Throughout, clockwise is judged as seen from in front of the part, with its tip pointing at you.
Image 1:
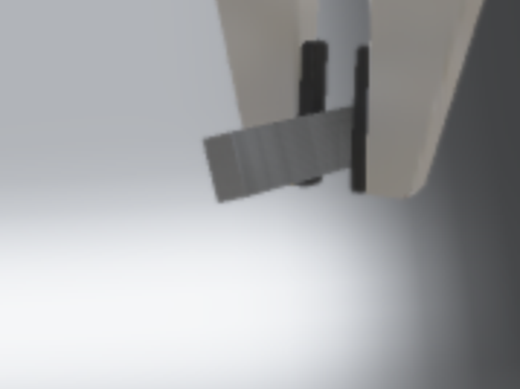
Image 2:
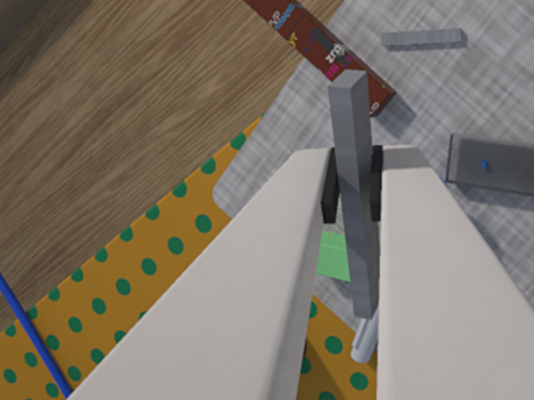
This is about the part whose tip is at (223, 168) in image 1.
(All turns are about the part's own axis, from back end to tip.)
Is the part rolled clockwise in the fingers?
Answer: No
